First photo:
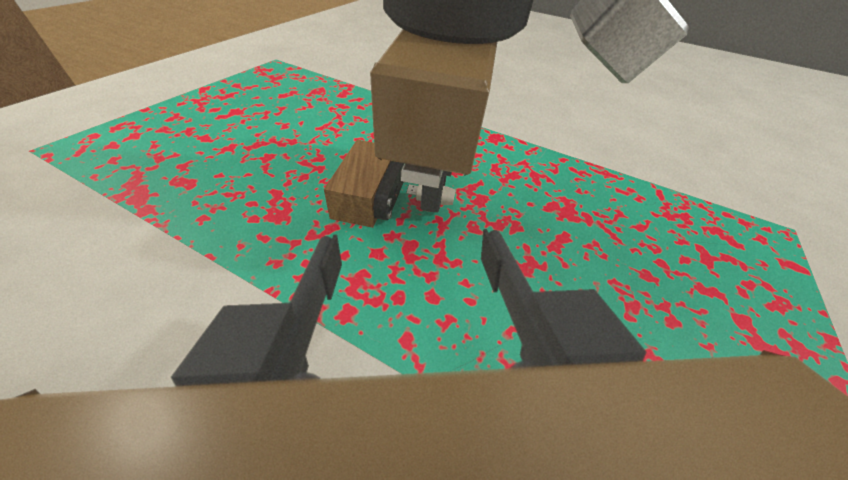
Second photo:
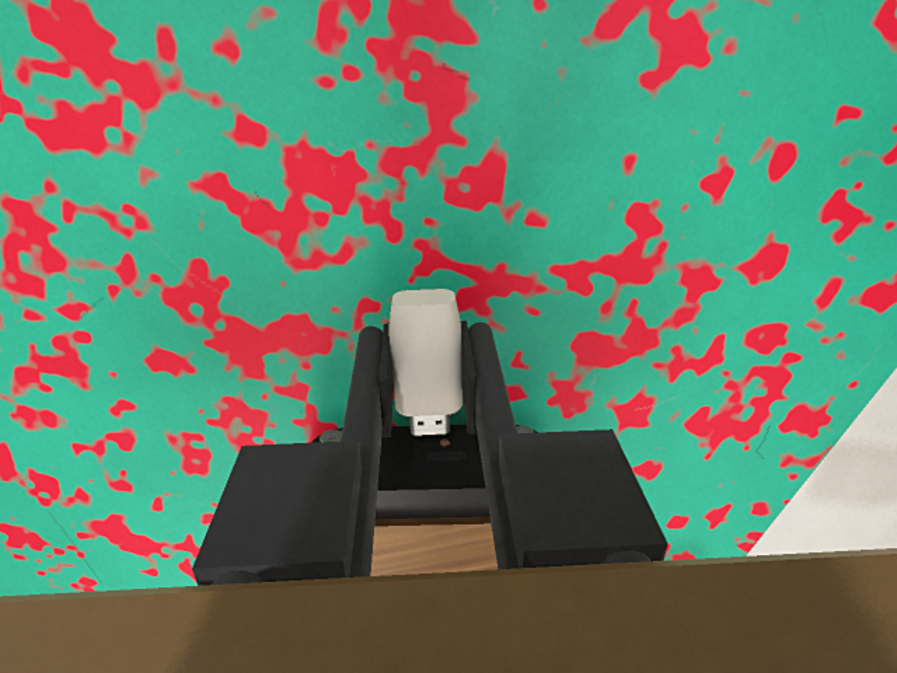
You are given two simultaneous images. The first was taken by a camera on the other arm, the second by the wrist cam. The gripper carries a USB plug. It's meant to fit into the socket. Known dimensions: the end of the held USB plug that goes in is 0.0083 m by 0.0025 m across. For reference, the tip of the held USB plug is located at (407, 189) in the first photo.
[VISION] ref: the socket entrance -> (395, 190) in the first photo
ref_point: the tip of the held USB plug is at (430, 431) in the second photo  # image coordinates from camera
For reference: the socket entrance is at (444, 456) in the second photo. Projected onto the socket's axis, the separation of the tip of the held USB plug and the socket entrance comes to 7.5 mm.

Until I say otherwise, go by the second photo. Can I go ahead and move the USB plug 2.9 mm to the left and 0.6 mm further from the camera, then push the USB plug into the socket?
No. That move goes the wrong way. Twist the USB plug 2 degrees clockwise, as seen from its rear end. Shift the USB plug 2.9 mm to the right and 0.6 mm further from the camera. Then push it straight in.
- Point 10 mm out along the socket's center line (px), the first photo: (410, 193)
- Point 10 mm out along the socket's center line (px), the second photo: (443, 419)
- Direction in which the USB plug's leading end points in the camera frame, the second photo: [0.02, 0.87, 0.50]
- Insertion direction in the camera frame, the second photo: [0.01, 0.87, 0.49]
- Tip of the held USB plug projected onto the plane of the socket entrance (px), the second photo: (431, 458)
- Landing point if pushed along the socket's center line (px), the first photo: (396, 187)
